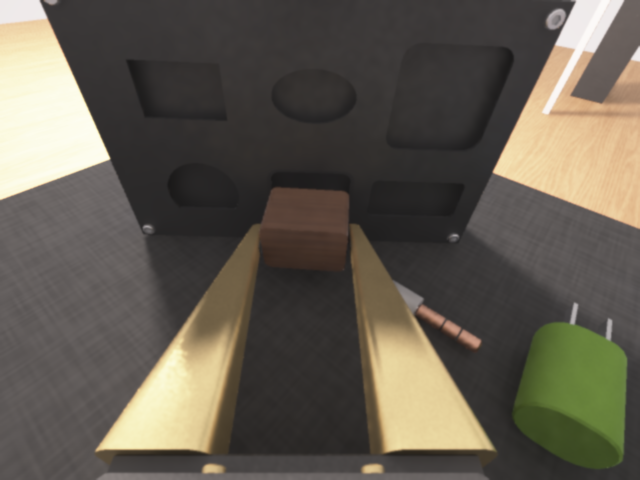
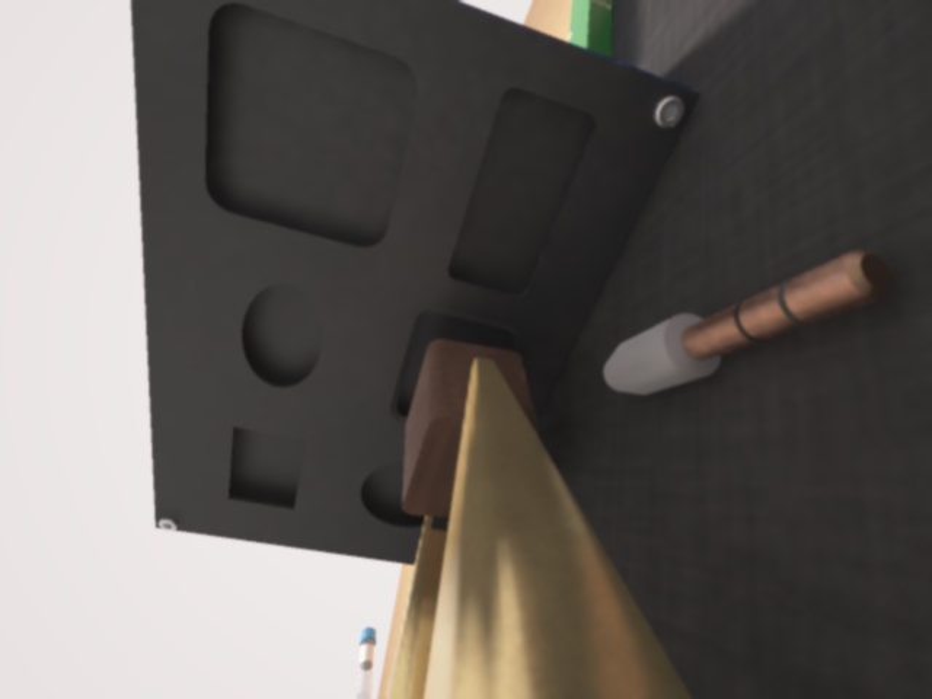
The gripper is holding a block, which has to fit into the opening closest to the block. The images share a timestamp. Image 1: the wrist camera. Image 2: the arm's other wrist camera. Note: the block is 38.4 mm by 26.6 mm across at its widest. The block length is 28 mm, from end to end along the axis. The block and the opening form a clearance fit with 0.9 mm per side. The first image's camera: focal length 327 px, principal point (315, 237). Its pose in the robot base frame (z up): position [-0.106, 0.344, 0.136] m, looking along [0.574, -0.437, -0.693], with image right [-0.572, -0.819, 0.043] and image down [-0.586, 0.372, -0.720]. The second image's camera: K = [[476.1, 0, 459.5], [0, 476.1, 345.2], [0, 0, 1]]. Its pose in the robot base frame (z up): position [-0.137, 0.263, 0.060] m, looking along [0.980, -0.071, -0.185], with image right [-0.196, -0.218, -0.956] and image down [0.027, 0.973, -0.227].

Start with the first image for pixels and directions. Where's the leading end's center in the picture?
(310, 209)
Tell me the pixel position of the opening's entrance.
(310, 196)
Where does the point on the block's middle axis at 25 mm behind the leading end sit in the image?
(304, 246)
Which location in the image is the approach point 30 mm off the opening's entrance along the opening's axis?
(309, 236)
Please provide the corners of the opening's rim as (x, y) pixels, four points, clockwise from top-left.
(270, 172), (351, 175), (345, 218), (273, 216)
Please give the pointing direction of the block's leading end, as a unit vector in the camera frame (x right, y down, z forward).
[0.09, -0.72, 0.69]
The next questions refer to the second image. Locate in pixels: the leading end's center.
(460, 395)
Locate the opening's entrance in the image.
(453, 377)
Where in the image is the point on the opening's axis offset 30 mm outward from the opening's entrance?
(456, 447)
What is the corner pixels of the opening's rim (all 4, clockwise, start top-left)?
(425, 310), (519, 334), (477, 433), (393, 416)
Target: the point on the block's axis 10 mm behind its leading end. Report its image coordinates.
(462, 421)
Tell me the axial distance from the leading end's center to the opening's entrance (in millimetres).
8.4 mm
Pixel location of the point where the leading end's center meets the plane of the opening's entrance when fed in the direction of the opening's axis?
(459, 378)
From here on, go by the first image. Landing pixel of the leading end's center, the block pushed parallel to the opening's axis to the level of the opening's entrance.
(310, 199)
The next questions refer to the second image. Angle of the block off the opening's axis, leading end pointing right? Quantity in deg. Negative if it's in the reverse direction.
-1
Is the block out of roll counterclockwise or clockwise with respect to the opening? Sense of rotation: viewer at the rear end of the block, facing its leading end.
counterclockwise
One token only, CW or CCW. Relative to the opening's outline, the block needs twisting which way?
CW
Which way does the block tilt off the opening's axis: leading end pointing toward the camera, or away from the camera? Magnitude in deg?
toward, 6 degrees
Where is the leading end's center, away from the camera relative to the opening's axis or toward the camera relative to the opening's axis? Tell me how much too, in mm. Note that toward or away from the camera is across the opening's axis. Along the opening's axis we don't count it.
away, 0.6 mm
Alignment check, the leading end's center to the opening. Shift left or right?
left
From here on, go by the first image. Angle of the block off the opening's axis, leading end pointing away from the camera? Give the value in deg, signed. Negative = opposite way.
-3
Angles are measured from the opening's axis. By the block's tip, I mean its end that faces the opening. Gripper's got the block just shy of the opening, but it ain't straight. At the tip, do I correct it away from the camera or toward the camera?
Away
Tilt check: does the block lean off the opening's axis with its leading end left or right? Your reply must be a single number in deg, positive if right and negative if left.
+6
